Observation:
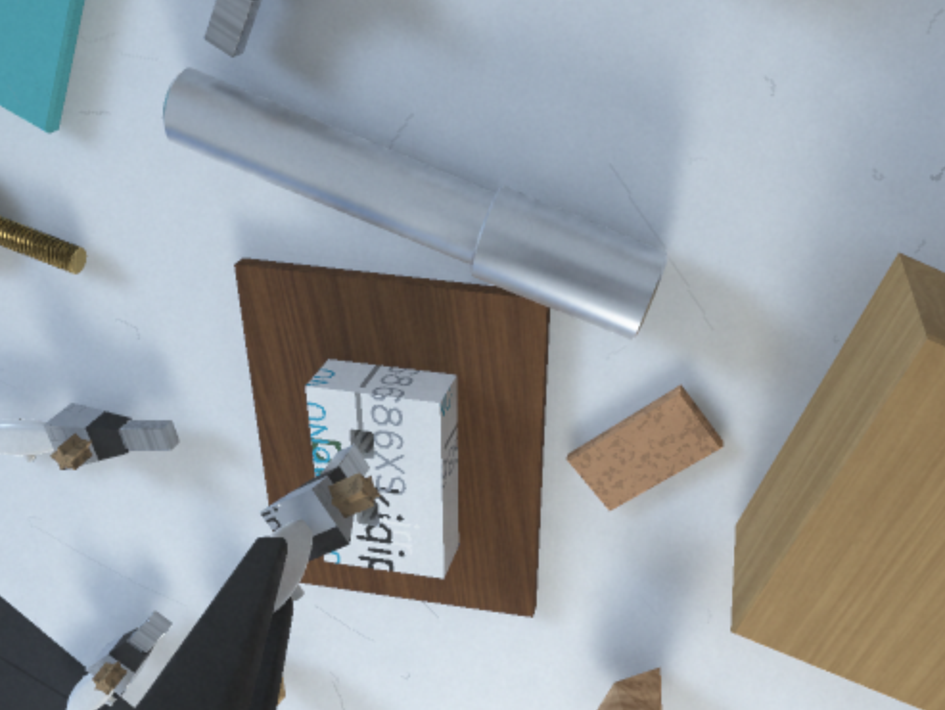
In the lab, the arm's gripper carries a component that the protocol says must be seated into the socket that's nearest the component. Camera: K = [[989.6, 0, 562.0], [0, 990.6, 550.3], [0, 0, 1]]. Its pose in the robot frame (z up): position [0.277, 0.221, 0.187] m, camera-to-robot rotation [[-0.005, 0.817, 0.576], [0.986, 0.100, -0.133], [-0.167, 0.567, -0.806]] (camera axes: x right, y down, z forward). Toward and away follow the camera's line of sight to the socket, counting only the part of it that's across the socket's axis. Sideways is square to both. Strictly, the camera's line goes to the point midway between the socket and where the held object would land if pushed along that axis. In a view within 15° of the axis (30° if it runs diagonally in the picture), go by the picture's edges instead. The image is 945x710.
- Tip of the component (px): (354, 459)
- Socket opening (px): (362, 444)
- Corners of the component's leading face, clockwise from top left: (337, 451), (355, 443), (371, 467), (353, 475)
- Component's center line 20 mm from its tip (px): (318, 509)
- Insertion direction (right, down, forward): [0.17, -0.57, 0.81]
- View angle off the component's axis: 32.8 degrees
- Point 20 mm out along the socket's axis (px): (327, 495)
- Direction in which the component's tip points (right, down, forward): [0.14, -0.52, 0.84]
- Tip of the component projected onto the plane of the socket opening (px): (374, 430)
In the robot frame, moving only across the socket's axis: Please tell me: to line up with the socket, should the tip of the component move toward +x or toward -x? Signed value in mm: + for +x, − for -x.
3.5
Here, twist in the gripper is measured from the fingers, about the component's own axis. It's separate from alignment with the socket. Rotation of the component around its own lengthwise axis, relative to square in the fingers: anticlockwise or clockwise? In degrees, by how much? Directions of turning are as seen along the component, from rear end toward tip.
31.2 degrees anticlockwise
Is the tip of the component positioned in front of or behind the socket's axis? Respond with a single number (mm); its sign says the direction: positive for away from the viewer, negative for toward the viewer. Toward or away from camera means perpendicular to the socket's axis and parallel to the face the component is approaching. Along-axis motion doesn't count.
-4.5
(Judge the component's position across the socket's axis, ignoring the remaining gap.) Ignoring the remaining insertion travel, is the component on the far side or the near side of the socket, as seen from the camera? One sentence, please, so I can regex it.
It is on the near side.
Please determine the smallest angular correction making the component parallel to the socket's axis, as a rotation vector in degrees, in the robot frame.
[2, 4, 0]
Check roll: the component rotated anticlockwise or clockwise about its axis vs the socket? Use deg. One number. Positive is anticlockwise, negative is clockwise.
31.2
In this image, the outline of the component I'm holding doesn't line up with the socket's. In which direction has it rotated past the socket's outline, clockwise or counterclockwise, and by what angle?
Counterclockwise, 31.2°.
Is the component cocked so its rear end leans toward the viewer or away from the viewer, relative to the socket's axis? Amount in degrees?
3.8 degrees toward
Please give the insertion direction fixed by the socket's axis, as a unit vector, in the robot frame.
[0.00, 0.00, -1.00]
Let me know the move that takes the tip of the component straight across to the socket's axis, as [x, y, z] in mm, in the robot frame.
[3.5, -2.9, 0.0]
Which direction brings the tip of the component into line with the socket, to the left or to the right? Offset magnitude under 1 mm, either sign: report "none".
none
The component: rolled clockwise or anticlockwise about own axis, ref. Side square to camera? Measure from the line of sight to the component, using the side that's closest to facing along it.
Clockwise
